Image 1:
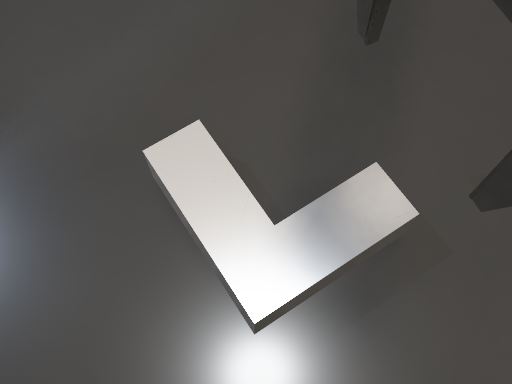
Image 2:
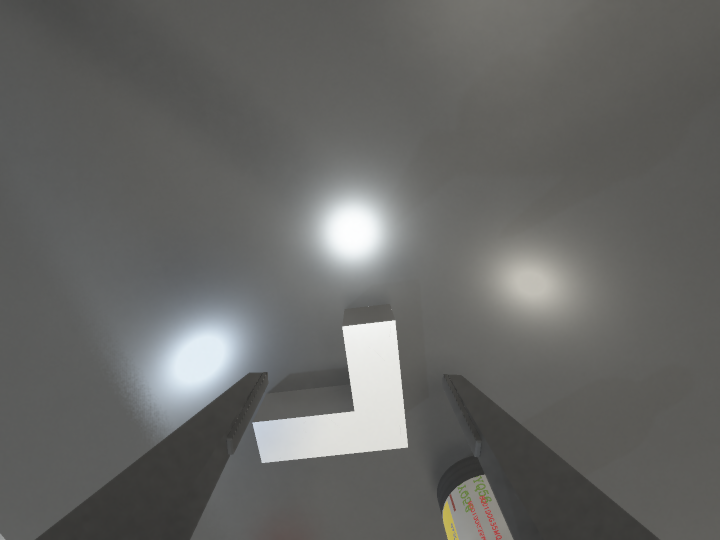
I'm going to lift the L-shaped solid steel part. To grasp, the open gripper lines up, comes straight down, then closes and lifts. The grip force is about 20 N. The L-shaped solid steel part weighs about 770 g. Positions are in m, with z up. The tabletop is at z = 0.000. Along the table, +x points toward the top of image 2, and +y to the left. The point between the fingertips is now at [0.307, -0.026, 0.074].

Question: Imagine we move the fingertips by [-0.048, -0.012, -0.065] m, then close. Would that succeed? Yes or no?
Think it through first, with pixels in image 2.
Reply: Open fingertips: [324, 386] and [427, 387]
Their height above the table: 0.009 m
Way in: clear.
The fingers overlap it by 0.017 m from their tips.
Width at the pads: 0.028 m
Once gripped, the pads press on it about 10° from head-on.
Weight: about 770 g
Center of mass: [347, 396], 0.021 m horizontally from the middle of where it's gripped
The pads can hold that.
Answer: Yes
